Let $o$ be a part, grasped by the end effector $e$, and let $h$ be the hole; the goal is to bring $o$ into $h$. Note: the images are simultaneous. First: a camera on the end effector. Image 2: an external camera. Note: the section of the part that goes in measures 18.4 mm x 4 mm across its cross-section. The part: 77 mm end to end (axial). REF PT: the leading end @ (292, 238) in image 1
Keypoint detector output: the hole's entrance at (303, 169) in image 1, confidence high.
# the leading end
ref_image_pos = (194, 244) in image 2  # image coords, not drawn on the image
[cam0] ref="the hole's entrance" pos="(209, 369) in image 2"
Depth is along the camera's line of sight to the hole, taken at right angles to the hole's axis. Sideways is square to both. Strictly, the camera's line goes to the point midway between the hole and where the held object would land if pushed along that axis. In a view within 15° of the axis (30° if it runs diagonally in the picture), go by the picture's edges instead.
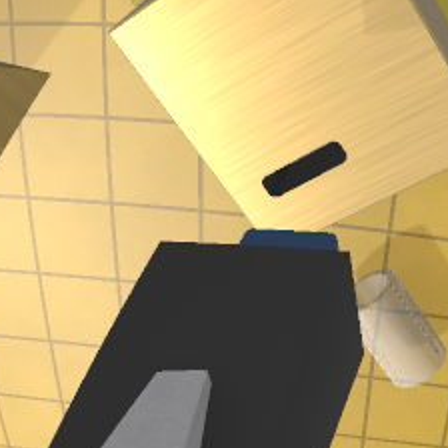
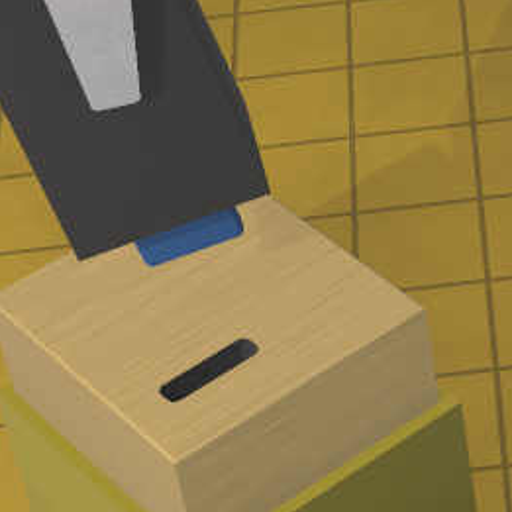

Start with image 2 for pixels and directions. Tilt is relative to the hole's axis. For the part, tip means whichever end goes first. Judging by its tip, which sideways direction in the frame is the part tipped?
Right
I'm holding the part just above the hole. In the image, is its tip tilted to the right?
Yes
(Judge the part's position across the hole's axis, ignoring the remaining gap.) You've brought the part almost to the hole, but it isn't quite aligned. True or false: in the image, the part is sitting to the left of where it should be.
False
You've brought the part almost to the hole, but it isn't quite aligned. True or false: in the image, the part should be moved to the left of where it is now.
True
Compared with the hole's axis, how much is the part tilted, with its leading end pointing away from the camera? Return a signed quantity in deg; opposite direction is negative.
7
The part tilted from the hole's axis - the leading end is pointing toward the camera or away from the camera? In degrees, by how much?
away, 7°
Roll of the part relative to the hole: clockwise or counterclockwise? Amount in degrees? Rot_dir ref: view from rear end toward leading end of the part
clockwise, 27°
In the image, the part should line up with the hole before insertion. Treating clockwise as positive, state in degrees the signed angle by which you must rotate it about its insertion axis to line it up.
-27°
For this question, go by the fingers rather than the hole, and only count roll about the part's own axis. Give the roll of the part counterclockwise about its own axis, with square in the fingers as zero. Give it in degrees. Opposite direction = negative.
0
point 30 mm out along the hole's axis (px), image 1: (278, 240)
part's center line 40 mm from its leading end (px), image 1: (217, 396)
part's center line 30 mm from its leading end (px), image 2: (138, 128)
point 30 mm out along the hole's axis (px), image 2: (180, 244)
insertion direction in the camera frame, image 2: [0.10, 0.77, 0.63]
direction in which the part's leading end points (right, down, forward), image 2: [0.23, 0.64, 0.73]
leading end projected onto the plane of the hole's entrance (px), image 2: (222, 366)
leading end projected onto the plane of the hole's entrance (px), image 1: (315, 169)
